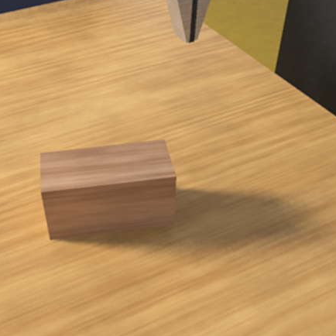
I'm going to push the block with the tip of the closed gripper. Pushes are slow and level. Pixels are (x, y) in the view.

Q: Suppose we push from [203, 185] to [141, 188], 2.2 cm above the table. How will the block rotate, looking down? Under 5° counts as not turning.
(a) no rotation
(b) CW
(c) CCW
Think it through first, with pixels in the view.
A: In the view, it goes mostly left.
The center of mass is at [107, 189].
The push's line passes through the center of mass.
Pushing left, through the center of mass, slides it with almost no turn.
Answer: a
